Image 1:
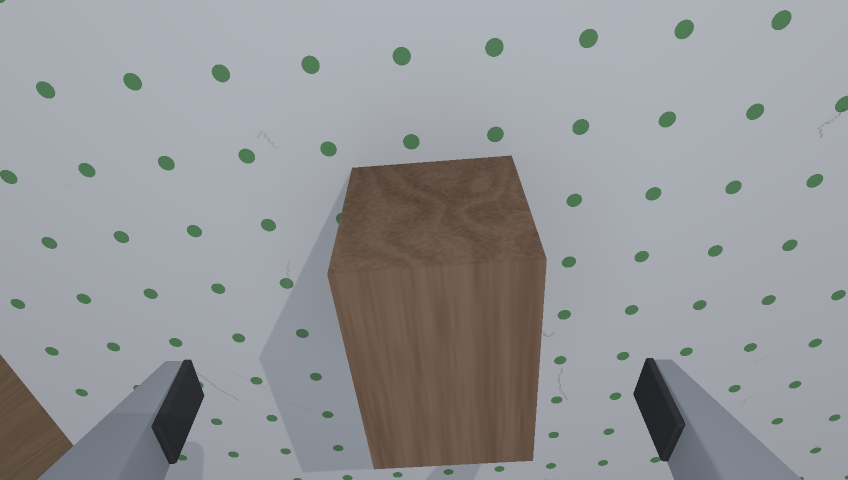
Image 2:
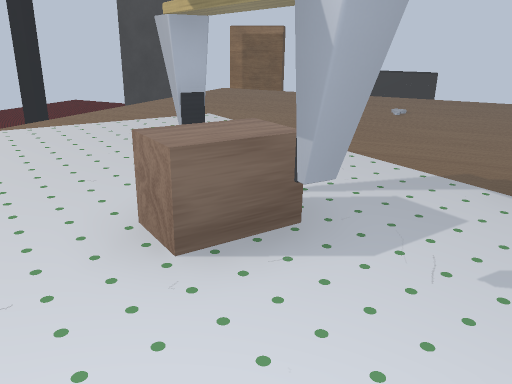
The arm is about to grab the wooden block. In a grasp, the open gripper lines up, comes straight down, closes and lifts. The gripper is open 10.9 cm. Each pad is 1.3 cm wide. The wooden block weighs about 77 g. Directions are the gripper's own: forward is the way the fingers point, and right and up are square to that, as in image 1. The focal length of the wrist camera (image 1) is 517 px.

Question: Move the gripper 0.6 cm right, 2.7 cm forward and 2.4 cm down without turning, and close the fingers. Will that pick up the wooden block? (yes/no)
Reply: yes

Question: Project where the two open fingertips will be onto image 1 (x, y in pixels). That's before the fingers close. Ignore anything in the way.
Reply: (267, 360) and (611, 359)

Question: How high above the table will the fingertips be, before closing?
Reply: 1.1 cm

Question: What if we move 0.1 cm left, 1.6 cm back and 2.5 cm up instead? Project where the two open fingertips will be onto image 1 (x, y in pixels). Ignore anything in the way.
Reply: (131, 355) and (689, 353)

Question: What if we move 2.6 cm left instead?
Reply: (91, 377) and (532, 376)
